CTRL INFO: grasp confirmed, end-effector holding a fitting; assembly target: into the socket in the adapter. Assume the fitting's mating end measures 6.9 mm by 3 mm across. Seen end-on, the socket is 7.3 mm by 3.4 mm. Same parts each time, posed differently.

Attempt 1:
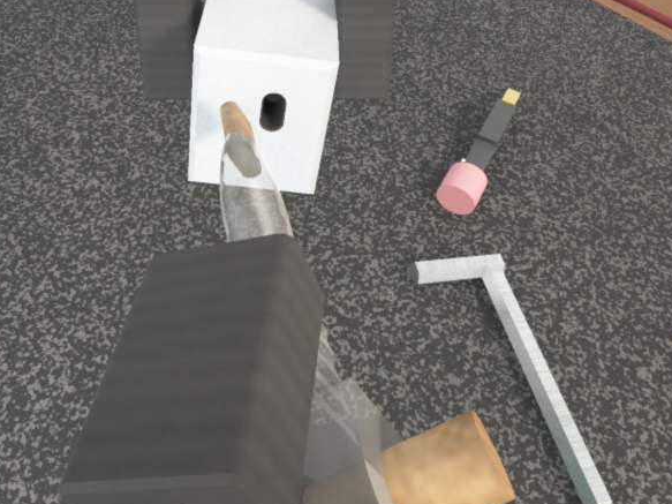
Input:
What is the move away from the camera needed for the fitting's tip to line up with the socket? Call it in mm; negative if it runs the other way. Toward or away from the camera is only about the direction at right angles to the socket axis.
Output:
1.7

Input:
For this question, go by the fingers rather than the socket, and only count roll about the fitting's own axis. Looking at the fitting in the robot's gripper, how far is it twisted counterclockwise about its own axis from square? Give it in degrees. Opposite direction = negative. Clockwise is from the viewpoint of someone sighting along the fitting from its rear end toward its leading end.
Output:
6
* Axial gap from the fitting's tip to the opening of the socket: 4.5 mm

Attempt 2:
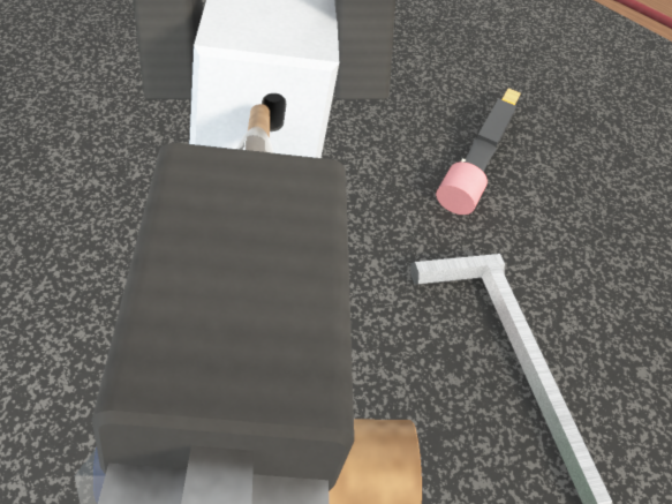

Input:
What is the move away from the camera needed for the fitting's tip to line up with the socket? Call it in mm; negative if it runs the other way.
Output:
-0.6

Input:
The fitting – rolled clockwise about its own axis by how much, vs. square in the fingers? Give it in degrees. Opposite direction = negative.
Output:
-7
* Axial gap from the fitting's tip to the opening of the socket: 2.2 mm

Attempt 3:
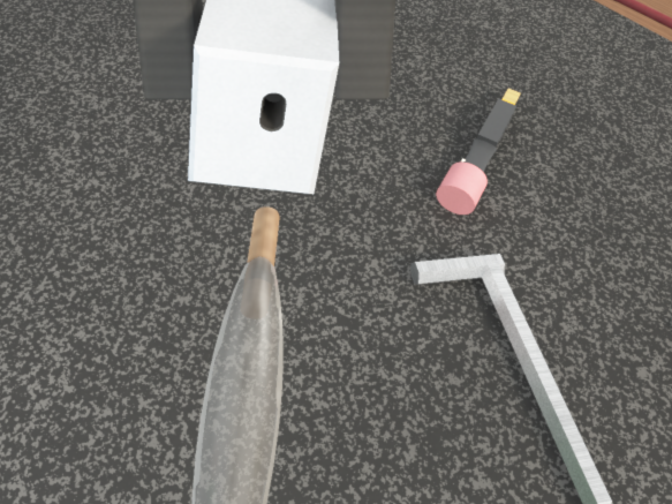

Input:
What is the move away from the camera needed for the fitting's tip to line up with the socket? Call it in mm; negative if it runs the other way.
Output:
5.0
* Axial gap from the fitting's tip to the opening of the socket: 29.6 mm

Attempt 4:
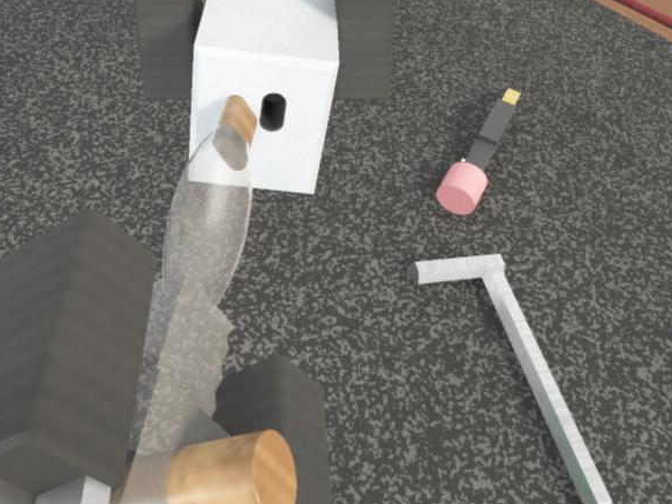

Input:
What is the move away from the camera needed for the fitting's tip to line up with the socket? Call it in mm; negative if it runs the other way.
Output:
0.0

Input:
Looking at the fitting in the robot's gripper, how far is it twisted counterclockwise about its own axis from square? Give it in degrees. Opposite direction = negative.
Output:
-5
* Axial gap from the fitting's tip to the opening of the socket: 0.4 mm

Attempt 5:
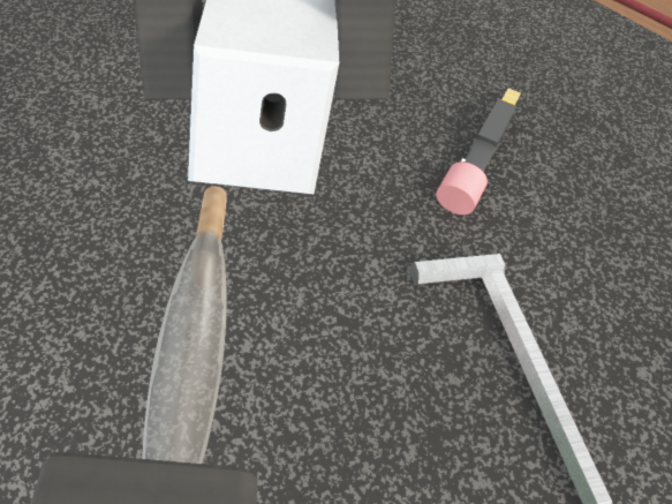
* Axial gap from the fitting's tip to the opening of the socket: 21.8 mm

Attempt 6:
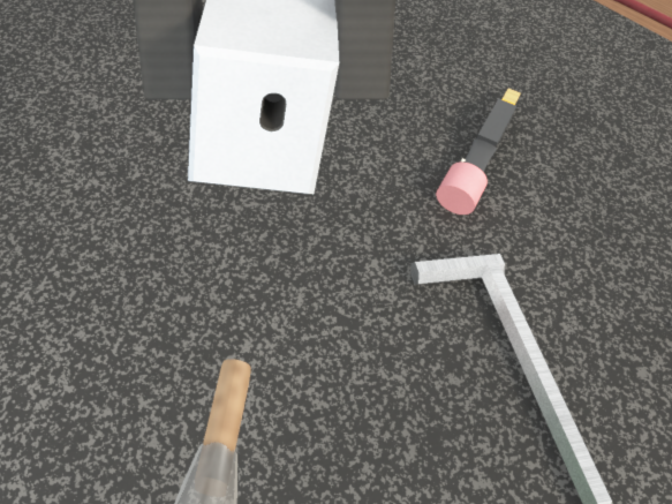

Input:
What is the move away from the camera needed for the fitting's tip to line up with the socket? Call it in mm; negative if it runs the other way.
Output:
1.1
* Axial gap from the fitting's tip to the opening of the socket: 46.7 mm

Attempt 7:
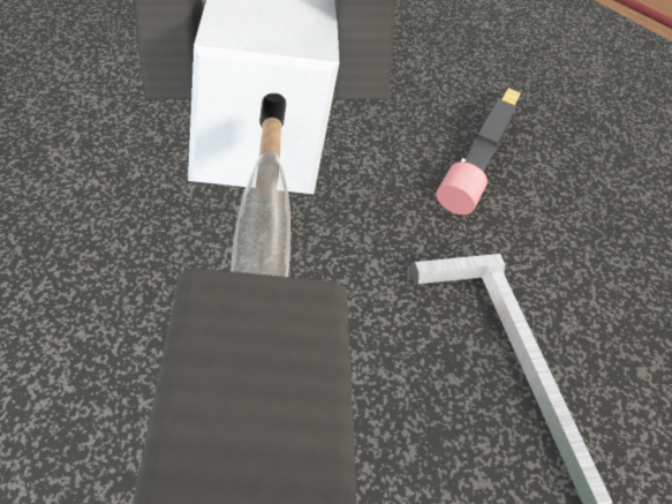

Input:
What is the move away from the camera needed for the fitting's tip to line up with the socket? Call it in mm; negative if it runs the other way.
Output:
0.0

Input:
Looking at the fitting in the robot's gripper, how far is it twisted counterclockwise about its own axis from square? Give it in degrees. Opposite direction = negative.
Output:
0
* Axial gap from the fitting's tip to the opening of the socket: 5.7 mm

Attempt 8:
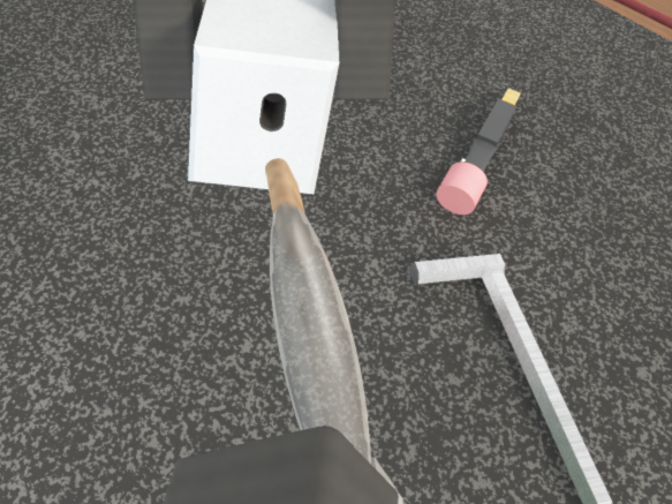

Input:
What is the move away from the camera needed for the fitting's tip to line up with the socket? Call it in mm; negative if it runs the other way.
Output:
6.9
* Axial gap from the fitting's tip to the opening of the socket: 22.5 mm
